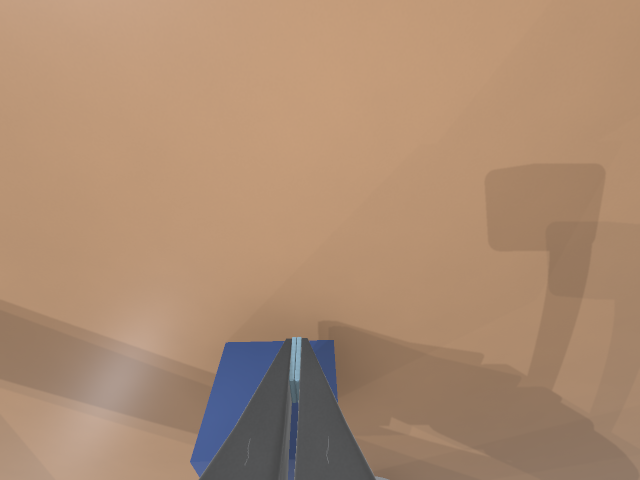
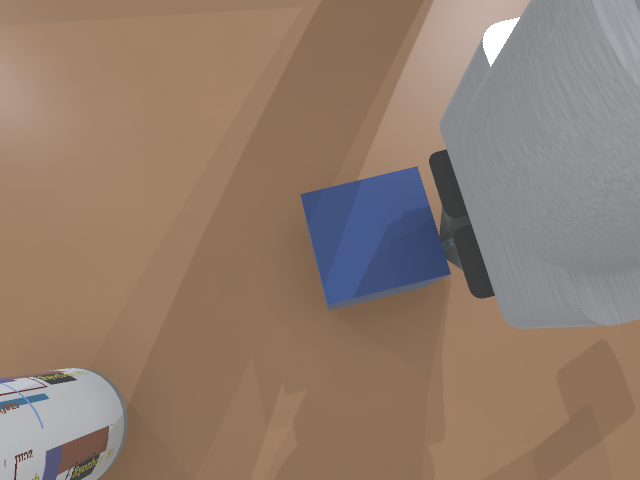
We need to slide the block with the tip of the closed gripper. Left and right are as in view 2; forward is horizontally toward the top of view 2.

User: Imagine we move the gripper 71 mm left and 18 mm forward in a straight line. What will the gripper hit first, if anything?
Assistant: The block
